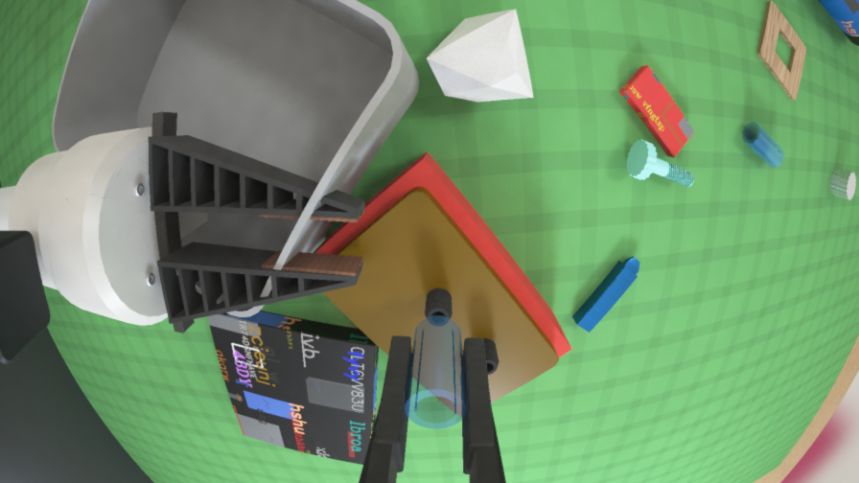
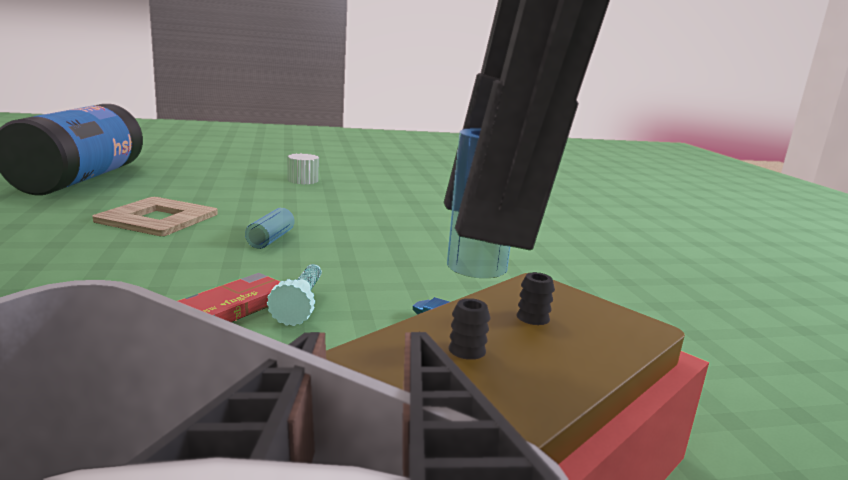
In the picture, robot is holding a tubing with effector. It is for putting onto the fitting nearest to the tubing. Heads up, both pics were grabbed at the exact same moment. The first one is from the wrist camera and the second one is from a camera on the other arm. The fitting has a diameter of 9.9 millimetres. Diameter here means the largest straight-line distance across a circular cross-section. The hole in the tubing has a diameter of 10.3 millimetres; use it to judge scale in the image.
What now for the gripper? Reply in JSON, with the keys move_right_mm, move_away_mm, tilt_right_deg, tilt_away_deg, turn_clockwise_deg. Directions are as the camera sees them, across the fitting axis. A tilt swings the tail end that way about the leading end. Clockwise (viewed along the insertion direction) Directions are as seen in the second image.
{"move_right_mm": 0.0, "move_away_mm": 0.0, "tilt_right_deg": 0, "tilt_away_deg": 0, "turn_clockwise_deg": 0}
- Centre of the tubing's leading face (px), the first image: (437, 334)
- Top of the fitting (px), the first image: (438, 317)
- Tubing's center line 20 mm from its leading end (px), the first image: (436, 375)
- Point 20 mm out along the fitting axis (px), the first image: (437, 352)
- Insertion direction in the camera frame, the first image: [0.04, -0.35, 0.93]
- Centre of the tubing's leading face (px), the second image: (476, 266)
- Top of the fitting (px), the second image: (472, 304)
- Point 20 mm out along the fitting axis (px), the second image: (481, 230)
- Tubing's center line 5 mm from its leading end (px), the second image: (479, 248)
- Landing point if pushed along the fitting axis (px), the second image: (472, 304)
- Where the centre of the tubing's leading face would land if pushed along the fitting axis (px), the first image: (438, 317)
